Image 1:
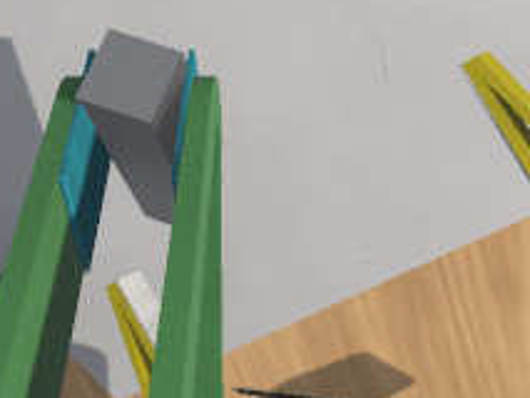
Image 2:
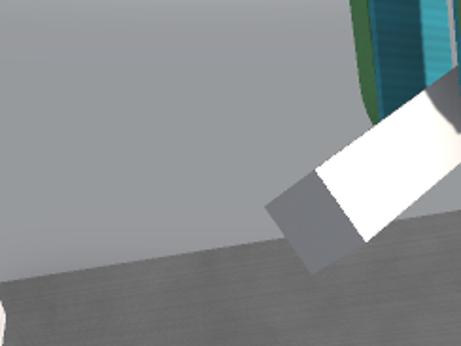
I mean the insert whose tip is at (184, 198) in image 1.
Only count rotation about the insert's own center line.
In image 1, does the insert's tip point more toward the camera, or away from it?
Away
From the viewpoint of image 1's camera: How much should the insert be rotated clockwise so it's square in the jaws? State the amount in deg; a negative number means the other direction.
-20
